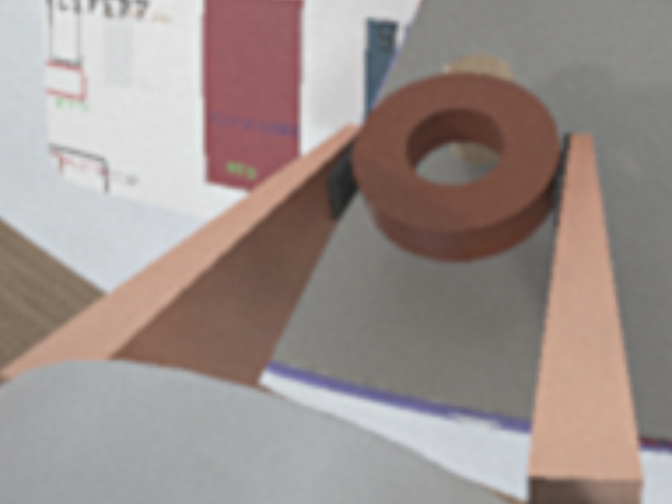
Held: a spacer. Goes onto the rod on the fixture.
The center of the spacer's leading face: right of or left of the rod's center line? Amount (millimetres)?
7.3 mm left

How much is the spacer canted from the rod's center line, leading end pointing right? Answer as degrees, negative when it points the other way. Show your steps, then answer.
Leading end at x=460, y=179
10 mm back along its center line: x=456, y=150
If it were straight, that would be at x=455, y=151
The difference has a component of 0.4 px right
At about 4.63 px/mm, that's 0.4 / 4.63 = 0.1 mm
Its tail end leans asin(0.1 / 10) = 1° that way, so its leading end points left
Answer: -1

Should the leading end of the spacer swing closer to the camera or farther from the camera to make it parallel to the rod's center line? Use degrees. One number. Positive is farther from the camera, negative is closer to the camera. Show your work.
Leading end at x=460, y=179
10 mm back along its center line: x=456, y=150
If it were straight, that would be at x=455, y=151
The difference has a component of 1.3 px farther from the camera
At about 3.62 px/mm, that's 1.3 / 3.62 = 0.4 mm
Its tail end leans asin(0.4 / 10) = 2° that way, so its leading end points closer to the camera
Answer: 2

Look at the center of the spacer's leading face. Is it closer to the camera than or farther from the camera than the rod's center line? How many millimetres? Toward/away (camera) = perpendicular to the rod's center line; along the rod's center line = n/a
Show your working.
Leading end at x=460, y=179, rod at x=476, y=76
Gap along the axis ≈ 3.0 mm
Pushed straight on, it lands at x=462, y=187
Its miss has a component of 107.1 px closer to the camera
Scale that way ≈ 3.15 px/mm
Offset = 107.1 / 3.15 = 34.0 mm
Answer: 34.0 mm closer
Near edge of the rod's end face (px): x=479, y=100
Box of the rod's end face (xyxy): [444, 54, 507, 100]
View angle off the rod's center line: 44°
